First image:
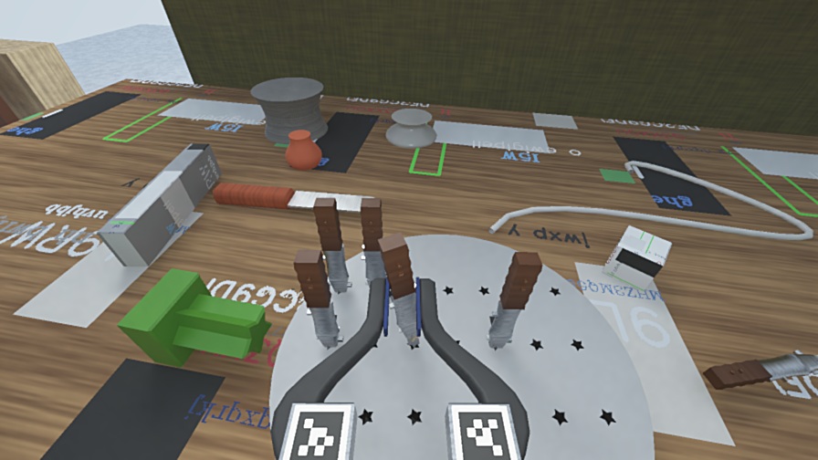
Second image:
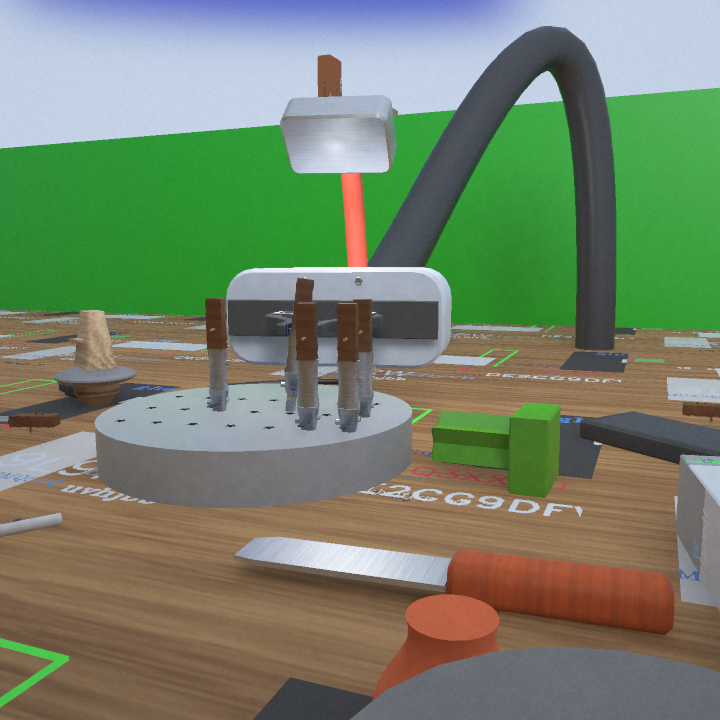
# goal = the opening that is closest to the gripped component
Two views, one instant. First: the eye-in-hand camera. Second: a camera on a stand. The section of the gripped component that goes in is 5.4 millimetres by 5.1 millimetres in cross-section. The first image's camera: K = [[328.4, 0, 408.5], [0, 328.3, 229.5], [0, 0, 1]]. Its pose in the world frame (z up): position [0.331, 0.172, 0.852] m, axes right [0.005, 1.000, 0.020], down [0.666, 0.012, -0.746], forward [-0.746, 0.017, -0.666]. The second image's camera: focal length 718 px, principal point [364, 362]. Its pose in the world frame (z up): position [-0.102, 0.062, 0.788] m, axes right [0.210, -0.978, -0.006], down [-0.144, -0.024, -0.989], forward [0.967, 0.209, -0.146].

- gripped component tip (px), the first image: [414, 342]
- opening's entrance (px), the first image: [413, 343]
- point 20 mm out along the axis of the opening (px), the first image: [415, 320]
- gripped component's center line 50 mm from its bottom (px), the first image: [400, 278]
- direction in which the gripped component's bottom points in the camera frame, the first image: [0.11, 0.72, 0.69]
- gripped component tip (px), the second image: [289, 411]
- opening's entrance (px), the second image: [289, 413]
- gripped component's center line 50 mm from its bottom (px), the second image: [301, 316]
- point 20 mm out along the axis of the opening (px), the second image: [289, 375]
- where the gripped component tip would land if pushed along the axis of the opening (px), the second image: [289, 413]
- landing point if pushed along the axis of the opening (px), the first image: [413, 344]
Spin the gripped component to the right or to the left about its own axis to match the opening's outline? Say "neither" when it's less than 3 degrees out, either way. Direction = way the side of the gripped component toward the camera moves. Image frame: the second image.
left
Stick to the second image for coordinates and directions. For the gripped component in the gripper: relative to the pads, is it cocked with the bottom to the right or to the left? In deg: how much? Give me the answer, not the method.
left, 8 degrees
